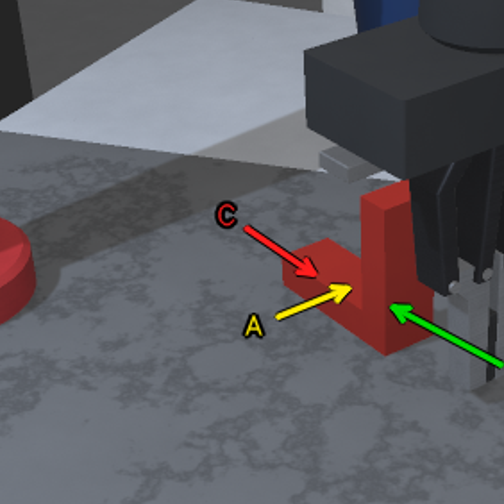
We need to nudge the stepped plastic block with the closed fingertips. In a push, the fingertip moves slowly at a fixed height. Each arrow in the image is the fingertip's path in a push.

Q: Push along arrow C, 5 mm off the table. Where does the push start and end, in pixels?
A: From (246, 228) to (313, 273)

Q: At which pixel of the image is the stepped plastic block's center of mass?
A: (372, 277)

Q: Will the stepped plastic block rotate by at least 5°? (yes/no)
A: no
